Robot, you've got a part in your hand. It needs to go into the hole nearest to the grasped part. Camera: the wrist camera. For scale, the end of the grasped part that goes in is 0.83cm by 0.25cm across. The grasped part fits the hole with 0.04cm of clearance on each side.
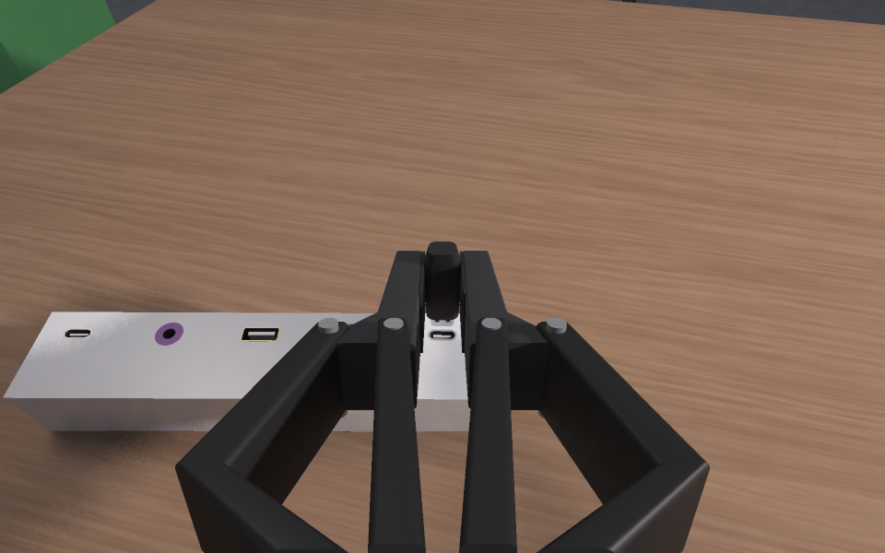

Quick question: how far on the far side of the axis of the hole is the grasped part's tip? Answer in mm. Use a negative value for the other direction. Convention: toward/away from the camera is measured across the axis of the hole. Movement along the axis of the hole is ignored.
0
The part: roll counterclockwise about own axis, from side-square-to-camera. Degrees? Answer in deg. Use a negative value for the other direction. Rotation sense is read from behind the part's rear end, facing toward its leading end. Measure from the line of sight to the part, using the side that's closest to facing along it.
0.0
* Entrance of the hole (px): (442, 334)
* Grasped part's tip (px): (442, 323)
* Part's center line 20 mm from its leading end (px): (442, 289)
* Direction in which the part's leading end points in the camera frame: [0.00, 0.63, 0.78]
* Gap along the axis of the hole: 7 mm
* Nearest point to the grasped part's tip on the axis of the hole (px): (442, 324)
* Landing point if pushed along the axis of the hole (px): (442, 334)
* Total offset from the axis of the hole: 0 mm
